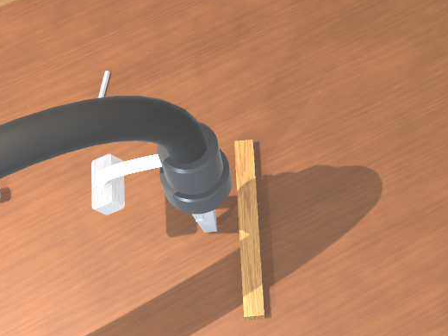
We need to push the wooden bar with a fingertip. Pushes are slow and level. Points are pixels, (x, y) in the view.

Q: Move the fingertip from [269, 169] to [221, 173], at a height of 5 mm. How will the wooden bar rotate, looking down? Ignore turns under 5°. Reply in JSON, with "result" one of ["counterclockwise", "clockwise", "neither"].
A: {"result": "counterclockwise"}
